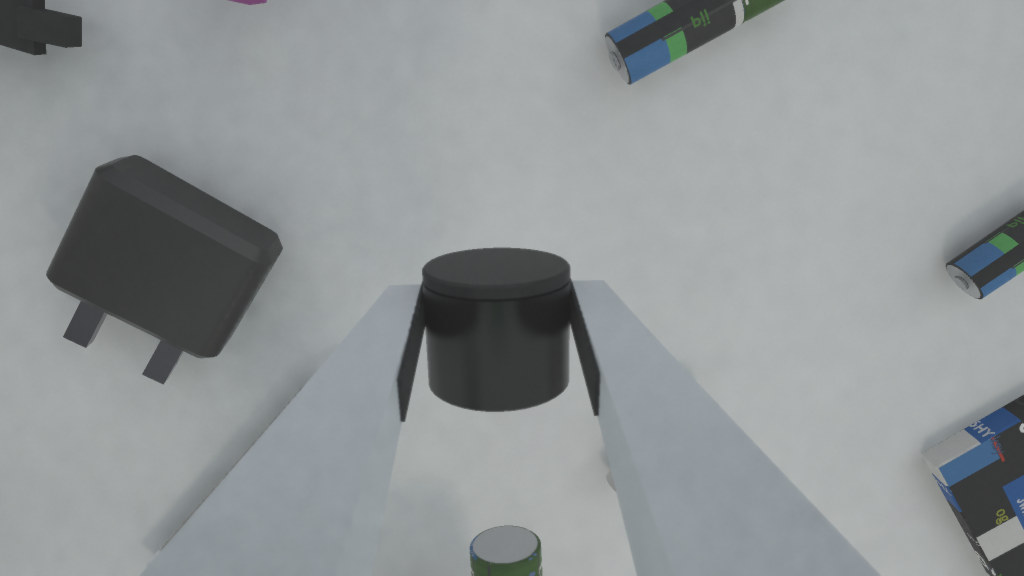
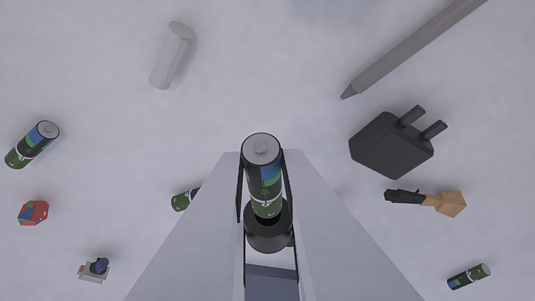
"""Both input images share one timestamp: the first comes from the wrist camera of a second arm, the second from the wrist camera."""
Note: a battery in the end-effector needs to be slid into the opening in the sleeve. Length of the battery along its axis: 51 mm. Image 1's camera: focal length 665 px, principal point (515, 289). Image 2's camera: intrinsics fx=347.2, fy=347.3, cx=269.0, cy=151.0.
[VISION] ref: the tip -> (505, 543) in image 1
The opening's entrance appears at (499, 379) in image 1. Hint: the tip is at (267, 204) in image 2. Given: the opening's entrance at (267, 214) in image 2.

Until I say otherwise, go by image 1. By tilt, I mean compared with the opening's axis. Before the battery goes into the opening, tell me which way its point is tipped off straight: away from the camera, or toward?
Away
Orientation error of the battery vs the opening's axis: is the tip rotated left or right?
Left
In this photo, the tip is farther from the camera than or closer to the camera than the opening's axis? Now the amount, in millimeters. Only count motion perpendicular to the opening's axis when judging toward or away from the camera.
11 mm closer
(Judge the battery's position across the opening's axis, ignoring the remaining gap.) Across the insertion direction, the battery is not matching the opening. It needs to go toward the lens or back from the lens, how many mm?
Back from the lens, 11 mm.
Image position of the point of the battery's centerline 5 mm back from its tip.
(506, 566)
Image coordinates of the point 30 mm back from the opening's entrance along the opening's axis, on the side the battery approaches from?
(502, 508)
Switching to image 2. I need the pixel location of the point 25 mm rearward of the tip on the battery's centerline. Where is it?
(264, 180)
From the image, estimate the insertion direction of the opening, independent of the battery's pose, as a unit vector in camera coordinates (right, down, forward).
[0.01, 0.61, 0.79]
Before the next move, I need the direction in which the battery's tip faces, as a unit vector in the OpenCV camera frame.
[0.04, 0.52, 0.85]
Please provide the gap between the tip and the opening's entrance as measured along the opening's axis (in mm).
31
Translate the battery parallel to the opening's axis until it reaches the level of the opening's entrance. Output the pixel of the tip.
(268, 231)
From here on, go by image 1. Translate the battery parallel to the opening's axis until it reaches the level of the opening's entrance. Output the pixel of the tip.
(501, 404)
